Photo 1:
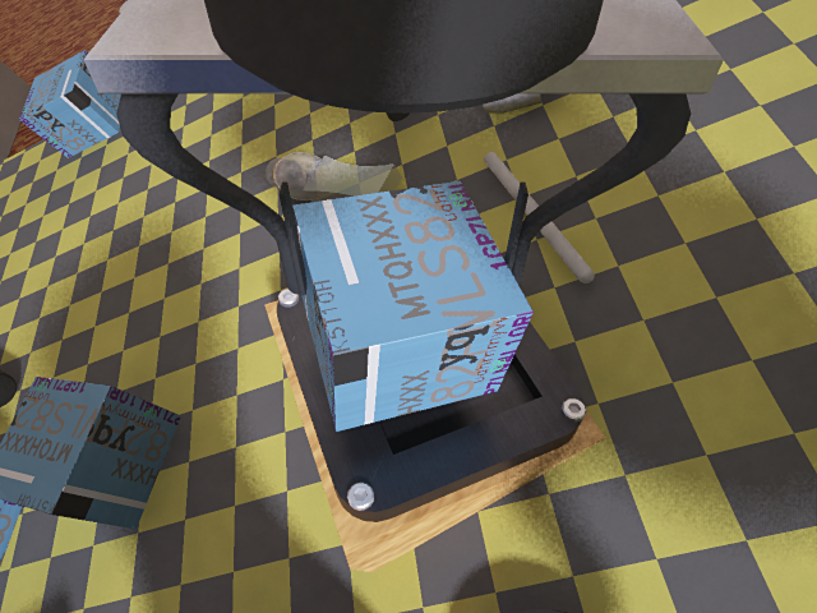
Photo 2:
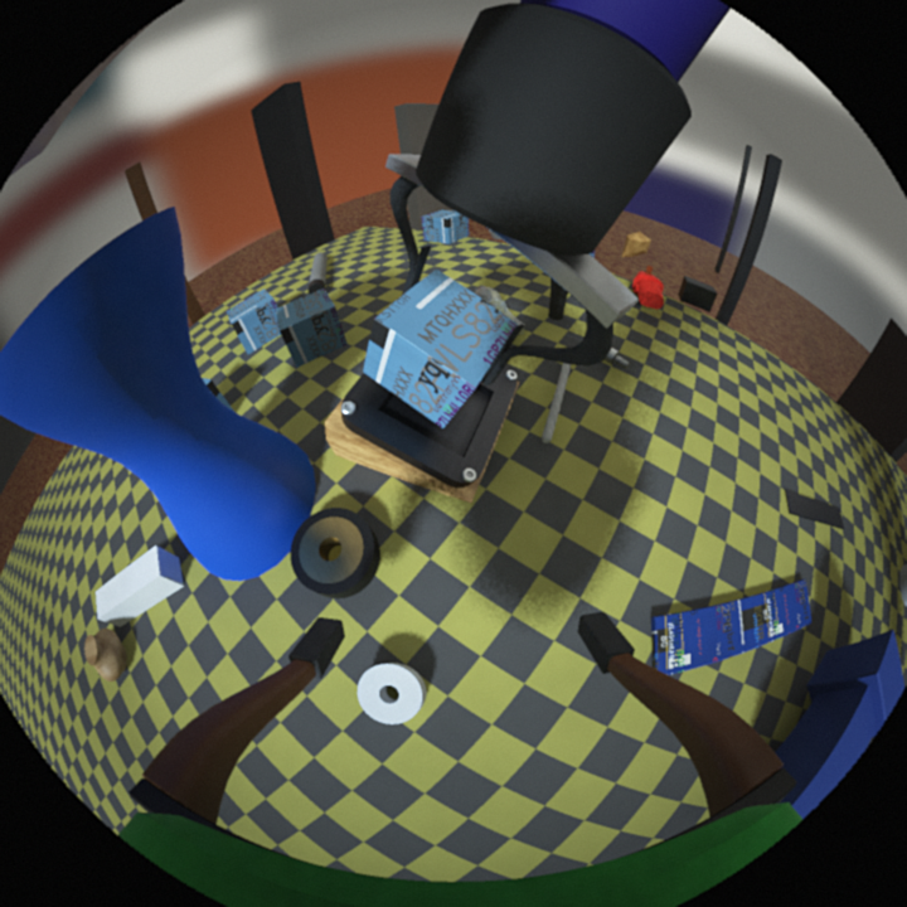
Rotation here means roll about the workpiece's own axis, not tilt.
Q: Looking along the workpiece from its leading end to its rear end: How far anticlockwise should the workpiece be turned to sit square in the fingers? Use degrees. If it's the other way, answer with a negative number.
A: 17

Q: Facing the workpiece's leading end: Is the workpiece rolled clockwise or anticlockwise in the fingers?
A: Clockwise
